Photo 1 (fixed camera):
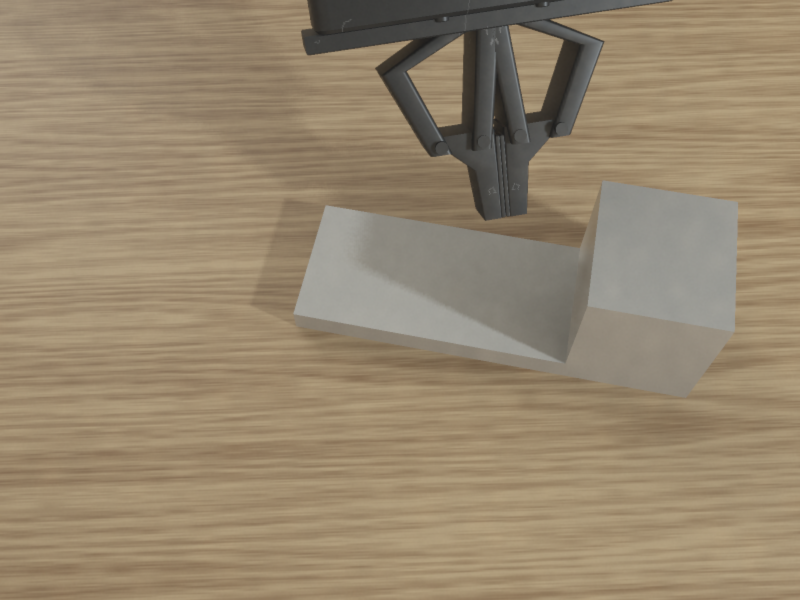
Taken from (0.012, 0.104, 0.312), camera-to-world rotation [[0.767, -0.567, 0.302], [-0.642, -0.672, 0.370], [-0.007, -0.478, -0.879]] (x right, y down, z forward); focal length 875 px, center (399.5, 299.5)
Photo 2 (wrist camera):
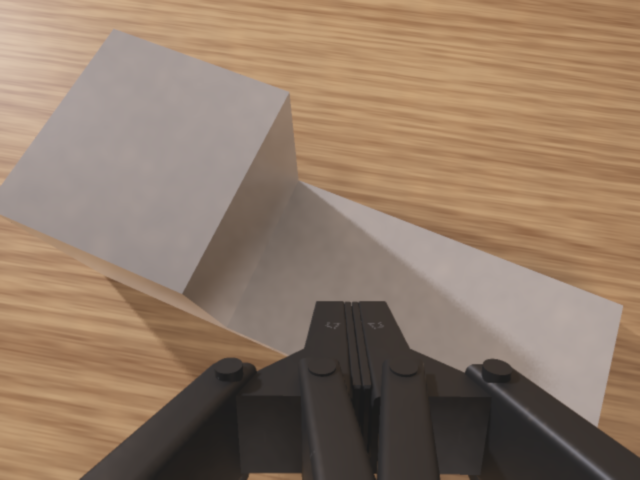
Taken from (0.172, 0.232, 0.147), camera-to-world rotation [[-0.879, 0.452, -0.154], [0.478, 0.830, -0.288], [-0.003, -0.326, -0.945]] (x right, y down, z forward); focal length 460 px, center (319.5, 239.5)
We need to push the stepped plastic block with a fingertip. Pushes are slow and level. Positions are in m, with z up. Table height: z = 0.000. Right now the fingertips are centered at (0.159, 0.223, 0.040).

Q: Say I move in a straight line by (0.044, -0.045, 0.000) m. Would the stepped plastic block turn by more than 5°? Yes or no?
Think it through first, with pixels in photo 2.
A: The push goes from (350, 331) to (102, 254).
In photo 2, it goes mostly left.
The center of mass is at (256, 236). Projected to the push's height, it's at (246, 212).
The push's line passes below the center of mass.
Pushing left, below the center of mass, turns it clockwise.
Answer: Yes
